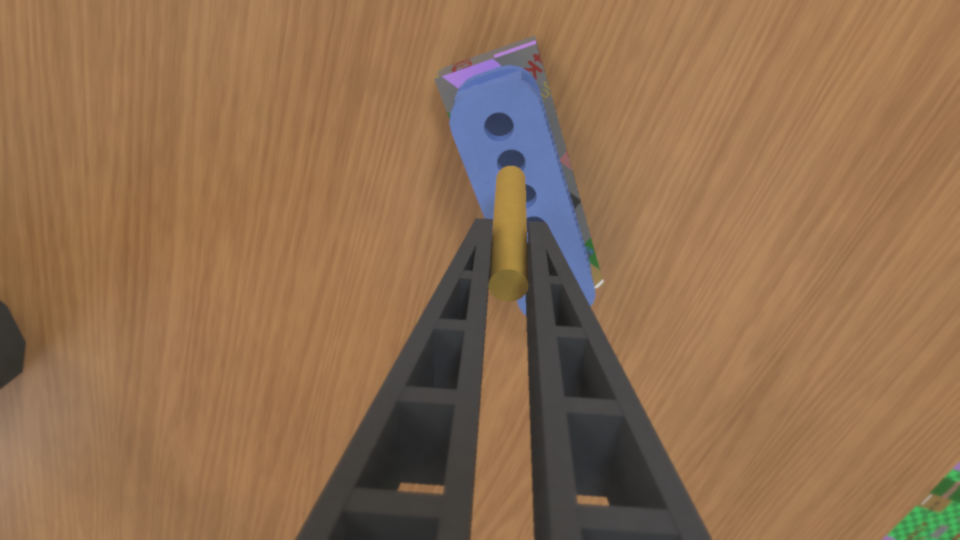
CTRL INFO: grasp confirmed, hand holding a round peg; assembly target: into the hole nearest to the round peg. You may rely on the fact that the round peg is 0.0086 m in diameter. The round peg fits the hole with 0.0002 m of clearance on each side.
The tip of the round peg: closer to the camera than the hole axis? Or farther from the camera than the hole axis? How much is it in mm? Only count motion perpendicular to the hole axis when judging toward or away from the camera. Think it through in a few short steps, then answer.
Leading end at (510, 179), hole at (511, 163)
Gap along the axis ≈ 12.4 mm
Pushed straight in, it lands at (511, 162)
Its miss has a component of 0.4 px closer to the camera
Scale that way ≈ 3.0 px/mm
Offset = 0.4 / 3.0 = 0.1 mm
Answer: 0.1 mm closer
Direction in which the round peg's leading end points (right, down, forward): [0.05, -0.55, 0.83]
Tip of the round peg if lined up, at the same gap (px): (510, 179)
